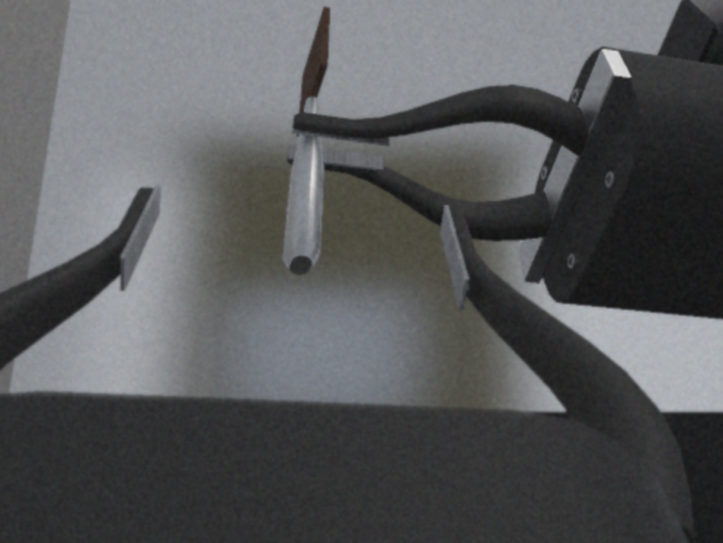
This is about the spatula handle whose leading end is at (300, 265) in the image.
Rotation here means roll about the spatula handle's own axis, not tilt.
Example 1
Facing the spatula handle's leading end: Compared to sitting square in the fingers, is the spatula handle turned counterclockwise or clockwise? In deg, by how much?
7° clockwise

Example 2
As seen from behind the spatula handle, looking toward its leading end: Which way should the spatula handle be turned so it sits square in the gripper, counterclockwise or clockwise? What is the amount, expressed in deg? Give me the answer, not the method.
7° clockwise

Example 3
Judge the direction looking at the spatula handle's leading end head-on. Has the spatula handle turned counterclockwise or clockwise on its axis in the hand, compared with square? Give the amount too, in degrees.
7° clockwise
